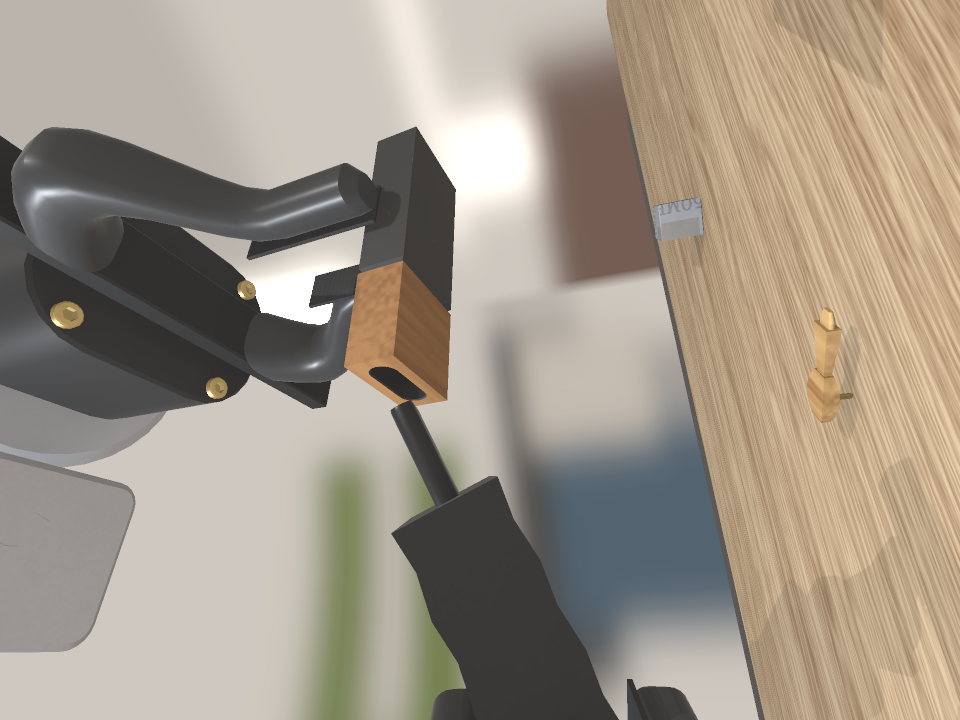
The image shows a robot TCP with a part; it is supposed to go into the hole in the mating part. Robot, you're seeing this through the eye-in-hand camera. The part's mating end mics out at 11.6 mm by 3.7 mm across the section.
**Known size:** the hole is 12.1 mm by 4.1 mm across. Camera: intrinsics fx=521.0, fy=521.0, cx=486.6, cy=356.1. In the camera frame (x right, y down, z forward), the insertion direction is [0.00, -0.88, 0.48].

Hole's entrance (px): (398, 384)
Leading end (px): (404, 409)
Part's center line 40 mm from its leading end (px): (524, 655)
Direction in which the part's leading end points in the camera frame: [-0.46, -0.87, 0.18]
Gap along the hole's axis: 0.0021 m
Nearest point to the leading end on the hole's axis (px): (397, 397)
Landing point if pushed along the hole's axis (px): (405, 396)
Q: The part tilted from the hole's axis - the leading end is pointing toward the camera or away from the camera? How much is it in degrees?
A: Toward, 12°
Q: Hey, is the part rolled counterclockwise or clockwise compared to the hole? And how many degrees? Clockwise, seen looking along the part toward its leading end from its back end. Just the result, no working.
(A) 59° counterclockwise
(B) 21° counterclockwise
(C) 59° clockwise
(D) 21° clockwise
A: D
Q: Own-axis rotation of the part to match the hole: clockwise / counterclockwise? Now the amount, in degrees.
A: Counterclockwise, 21°
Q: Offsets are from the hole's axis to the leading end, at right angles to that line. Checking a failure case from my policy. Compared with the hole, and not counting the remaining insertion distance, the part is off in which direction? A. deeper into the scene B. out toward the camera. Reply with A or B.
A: A
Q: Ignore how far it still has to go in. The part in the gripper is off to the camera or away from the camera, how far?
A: Away from the camera, 4.2 mm.
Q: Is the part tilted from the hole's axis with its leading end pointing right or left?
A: Left
